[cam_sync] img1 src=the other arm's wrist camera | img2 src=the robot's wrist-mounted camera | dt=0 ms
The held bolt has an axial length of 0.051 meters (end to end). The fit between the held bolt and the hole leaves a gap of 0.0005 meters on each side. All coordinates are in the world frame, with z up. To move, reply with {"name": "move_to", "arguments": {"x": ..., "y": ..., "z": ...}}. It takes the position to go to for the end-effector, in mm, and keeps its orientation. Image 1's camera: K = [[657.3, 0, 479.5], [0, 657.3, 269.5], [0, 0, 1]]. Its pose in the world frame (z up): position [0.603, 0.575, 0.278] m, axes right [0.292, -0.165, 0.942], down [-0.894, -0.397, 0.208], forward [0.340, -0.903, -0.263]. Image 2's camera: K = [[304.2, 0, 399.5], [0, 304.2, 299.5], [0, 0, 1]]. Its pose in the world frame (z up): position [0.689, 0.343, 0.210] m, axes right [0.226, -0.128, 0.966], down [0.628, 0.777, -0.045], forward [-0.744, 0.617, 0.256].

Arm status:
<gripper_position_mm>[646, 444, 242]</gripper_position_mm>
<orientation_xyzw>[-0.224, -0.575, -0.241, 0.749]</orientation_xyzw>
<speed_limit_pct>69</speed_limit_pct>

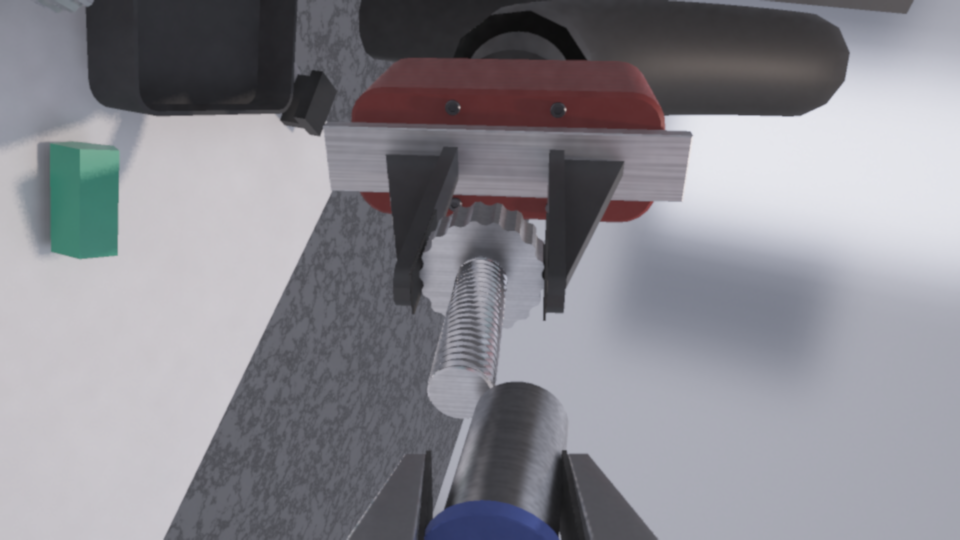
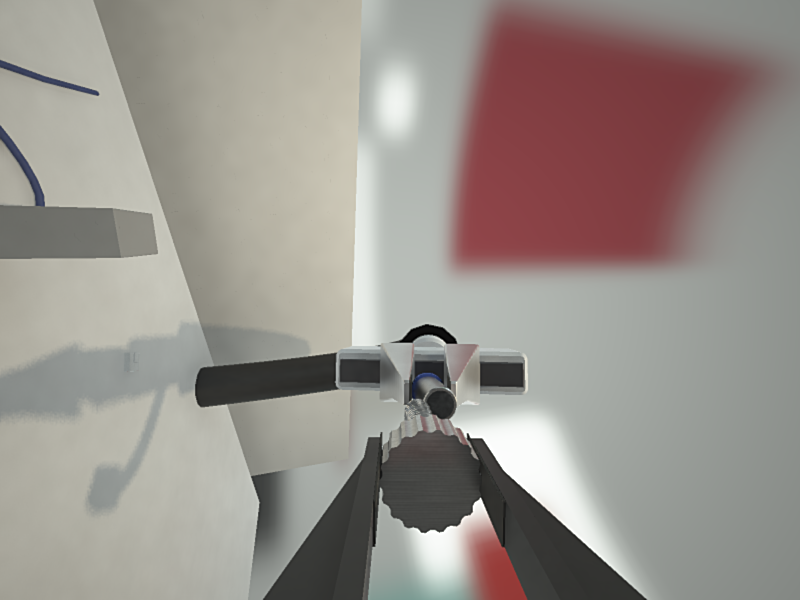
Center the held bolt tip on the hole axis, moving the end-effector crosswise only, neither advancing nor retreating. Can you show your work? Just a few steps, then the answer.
Now at [646, 444, 242]
Move by [0, -2, 11]
x: 646 + 0 = 646
y: 444 - 2 = 442
z: 242 + 11 = 253
Answer: {"name": "move_to", "arguments": {"x": 646, "y": 442, "z": 253}}

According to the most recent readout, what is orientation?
[-0.224, -0.575, -0.241, 0.749]
